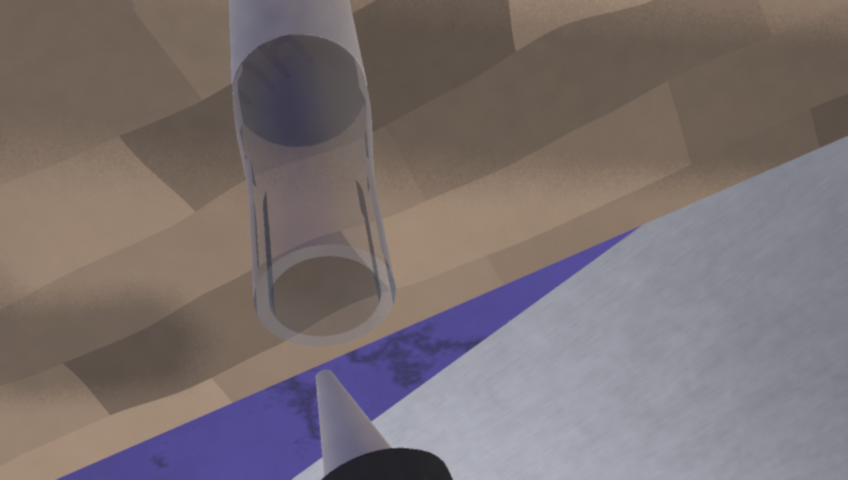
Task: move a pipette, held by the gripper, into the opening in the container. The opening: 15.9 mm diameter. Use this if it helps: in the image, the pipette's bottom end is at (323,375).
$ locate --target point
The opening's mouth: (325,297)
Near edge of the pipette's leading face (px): (323,369)
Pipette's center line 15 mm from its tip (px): (357,459)
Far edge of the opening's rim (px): (329,335)
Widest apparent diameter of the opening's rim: 112 px
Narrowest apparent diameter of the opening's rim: 79 px
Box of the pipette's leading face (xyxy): [315, 369, 331, 381]
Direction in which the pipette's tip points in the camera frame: [-0.35, -0.63, 0.70]
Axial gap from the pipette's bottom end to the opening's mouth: 0.010 m
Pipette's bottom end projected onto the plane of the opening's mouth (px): (317,320)
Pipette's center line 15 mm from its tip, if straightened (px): (333,464)
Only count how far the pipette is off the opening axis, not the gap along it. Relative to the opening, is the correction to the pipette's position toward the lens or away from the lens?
Toward the lens
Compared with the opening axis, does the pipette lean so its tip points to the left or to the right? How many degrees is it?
Left, 11.6°
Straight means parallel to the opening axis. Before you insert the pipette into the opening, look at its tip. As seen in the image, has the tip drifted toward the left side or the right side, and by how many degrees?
The left side, 11.6 degrees
